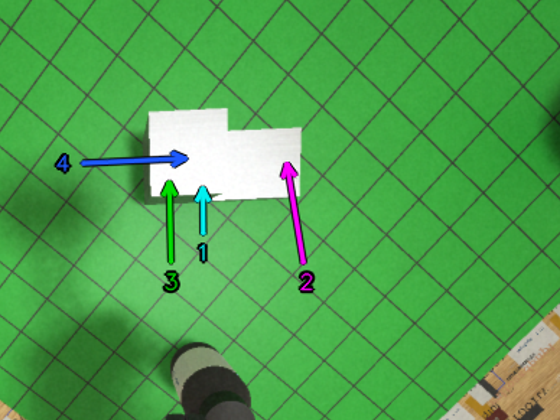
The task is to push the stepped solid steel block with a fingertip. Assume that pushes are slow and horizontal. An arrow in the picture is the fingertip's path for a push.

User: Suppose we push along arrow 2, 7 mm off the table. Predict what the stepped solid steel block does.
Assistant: It slides, and turns counterclockwise by about 20° (seen from above).
